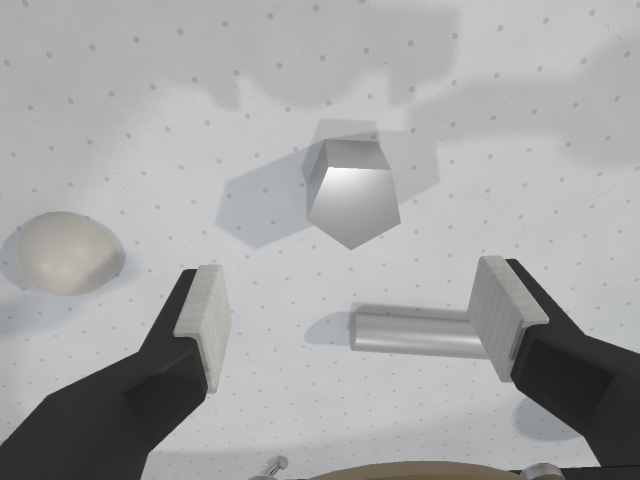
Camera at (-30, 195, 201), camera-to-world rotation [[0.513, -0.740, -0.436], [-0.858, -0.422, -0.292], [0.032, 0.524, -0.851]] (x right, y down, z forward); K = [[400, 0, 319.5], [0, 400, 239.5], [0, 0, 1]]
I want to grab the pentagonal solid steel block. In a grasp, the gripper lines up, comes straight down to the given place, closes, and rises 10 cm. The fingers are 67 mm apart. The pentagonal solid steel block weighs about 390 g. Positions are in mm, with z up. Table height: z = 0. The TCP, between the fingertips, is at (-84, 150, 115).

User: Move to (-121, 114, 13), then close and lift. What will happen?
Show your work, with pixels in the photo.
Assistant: Open fingertips: (289, 246) and (409, 242)
Their height above the table: 13 mm
Way in: clear.
Between the pads: nothing. They close 5 mm to the side of it.
Answer: The fingers miss it, and close on air.
